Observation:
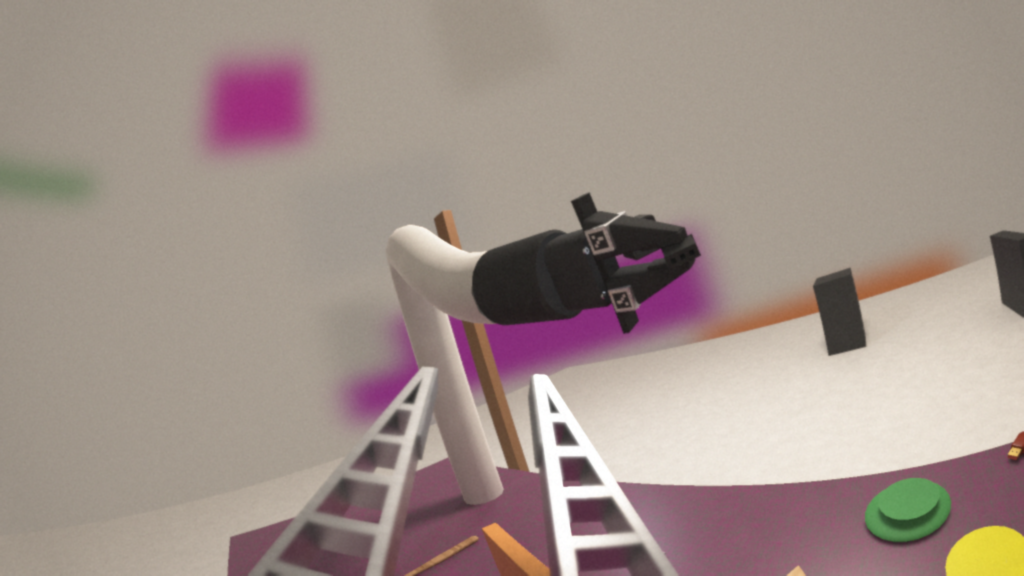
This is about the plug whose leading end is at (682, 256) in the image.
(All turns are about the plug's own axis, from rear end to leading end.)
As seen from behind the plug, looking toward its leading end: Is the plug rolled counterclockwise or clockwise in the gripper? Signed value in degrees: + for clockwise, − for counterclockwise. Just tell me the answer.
5.5
